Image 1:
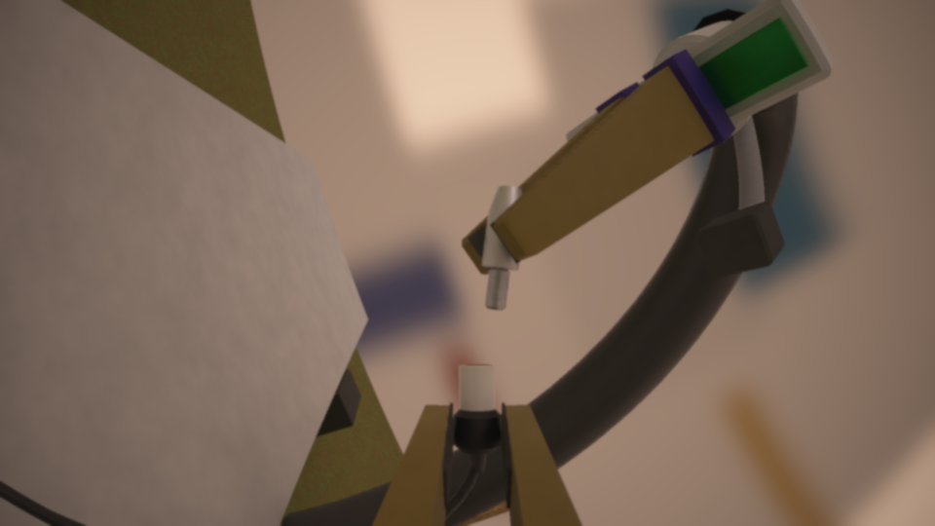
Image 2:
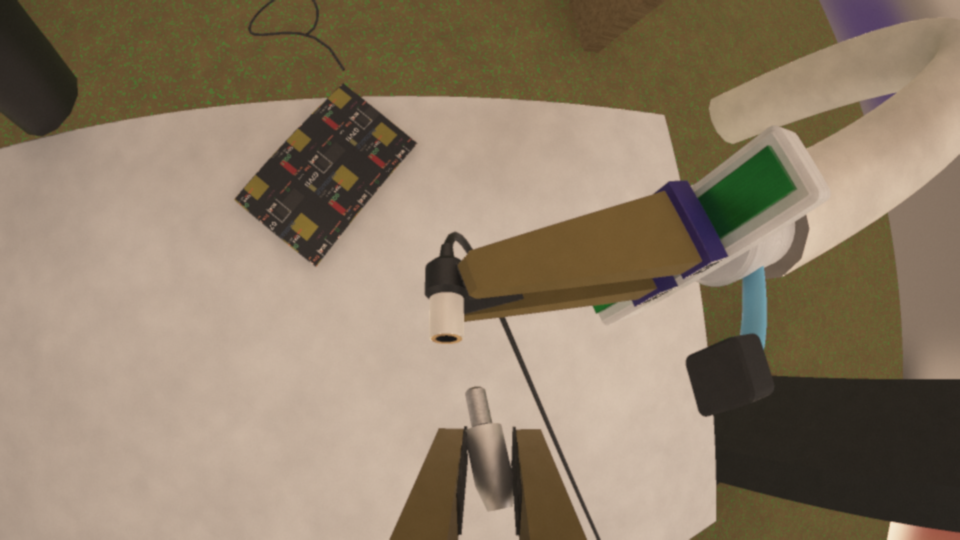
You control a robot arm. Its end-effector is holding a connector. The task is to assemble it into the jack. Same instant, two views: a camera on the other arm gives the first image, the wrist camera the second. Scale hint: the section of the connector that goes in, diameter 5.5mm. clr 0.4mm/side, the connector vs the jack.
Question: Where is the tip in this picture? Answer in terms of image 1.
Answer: [494, 309]
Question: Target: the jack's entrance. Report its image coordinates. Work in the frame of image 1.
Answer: [477, 365]
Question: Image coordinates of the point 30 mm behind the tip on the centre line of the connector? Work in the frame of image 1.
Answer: [508, 197]
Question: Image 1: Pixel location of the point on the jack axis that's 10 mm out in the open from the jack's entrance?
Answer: [477, 328]
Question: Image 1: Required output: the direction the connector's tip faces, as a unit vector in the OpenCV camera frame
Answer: [-0.13, 0.99, -0.05]
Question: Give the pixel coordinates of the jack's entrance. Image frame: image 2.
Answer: [446, 338]
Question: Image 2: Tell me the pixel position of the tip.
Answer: [474, 388]
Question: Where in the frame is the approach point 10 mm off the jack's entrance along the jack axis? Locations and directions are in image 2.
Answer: [446, 373]
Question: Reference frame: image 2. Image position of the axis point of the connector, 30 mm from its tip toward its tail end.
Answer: [498, 500]
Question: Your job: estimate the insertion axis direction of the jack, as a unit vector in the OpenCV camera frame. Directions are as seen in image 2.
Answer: [-0.04, -0.89, 0.46]
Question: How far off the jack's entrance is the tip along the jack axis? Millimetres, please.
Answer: 15 mm
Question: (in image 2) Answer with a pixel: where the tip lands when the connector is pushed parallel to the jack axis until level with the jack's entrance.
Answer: [473, 336]
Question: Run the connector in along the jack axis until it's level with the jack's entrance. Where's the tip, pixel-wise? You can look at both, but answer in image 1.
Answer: [495, 366]
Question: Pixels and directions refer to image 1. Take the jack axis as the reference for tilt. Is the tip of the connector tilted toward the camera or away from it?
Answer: away
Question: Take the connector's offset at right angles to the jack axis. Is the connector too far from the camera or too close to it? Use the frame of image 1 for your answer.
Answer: Too close to the camera, by 6 mm.
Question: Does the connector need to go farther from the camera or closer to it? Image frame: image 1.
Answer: Farther from the camera, by 6 mm.
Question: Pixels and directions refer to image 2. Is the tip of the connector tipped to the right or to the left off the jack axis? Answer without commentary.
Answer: left
